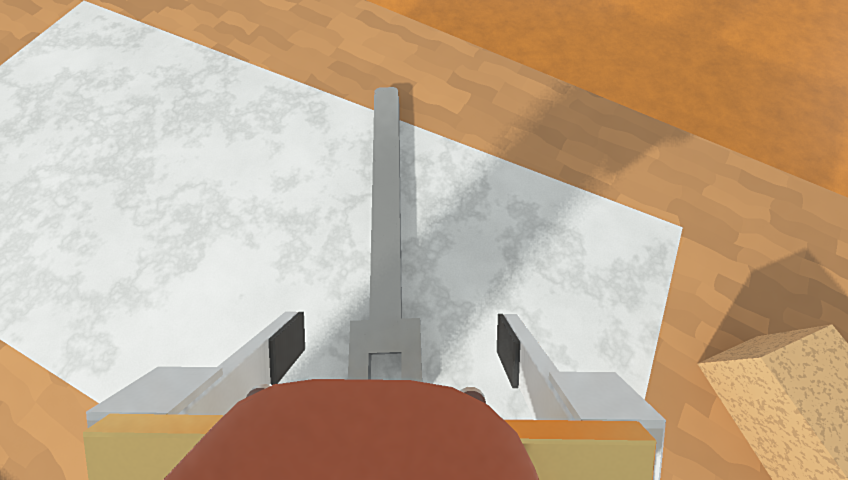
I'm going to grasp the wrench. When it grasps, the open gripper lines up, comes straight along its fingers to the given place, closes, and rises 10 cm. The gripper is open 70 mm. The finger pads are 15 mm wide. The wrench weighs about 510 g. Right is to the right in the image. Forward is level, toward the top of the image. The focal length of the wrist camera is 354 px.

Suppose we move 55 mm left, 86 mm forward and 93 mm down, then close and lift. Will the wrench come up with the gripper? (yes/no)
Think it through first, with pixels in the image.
Open fingertips: [285, 226] and [384, 227]
Their height above the table: 12 mm
Way in: a finger hits the wrench at [386, 237].
Answer: no

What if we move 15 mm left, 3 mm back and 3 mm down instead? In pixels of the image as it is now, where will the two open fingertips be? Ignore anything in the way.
[266, 340] and [454, 343]

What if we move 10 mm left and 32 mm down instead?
[306, 341] and [461, 343]

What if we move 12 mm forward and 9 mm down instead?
[316, 304] and [490, 305]

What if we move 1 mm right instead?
[308, 330] and [499, 332]

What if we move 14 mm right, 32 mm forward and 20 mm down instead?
[359, 266] and [514, 267]

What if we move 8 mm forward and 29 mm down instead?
[328, 323] and [483, 324]

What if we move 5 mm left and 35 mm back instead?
[276, 438] and [489, 441]

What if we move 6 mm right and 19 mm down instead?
[334, 337] and [503, 339]
